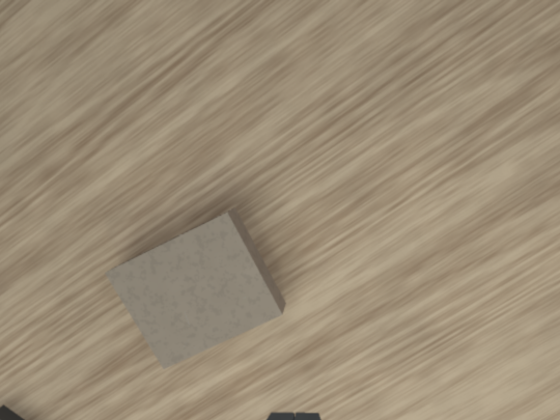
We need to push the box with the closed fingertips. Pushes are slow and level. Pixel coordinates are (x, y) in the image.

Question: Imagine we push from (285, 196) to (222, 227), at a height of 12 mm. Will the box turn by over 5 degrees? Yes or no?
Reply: Yes
